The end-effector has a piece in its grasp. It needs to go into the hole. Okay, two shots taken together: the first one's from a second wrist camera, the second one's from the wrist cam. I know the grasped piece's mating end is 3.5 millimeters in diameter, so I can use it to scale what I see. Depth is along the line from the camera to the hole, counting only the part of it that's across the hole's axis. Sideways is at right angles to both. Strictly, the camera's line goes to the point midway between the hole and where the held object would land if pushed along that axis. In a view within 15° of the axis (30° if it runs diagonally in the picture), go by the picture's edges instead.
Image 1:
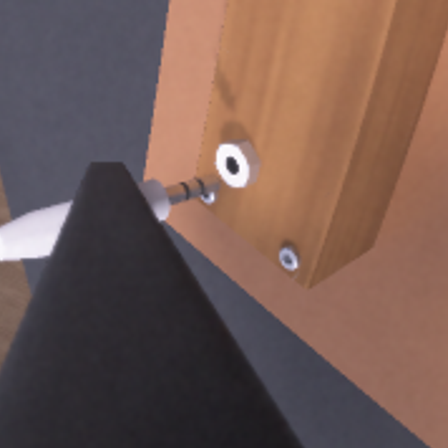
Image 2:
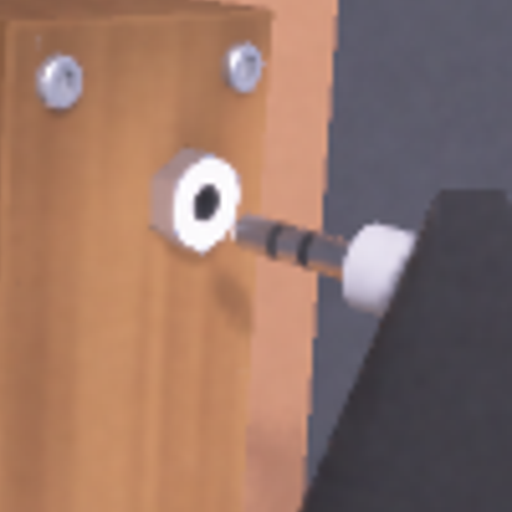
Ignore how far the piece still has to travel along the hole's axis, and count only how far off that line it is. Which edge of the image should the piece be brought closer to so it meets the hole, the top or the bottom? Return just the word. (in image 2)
top
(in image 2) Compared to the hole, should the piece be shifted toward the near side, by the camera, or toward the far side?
Toward the far side, 2 mm.
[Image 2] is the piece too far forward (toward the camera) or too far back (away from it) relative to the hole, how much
too far forward, 2 mm
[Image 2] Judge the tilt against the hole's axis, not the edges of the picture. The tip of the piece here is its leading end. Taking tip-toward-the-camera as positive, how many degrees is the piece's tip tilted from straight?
6 degrees
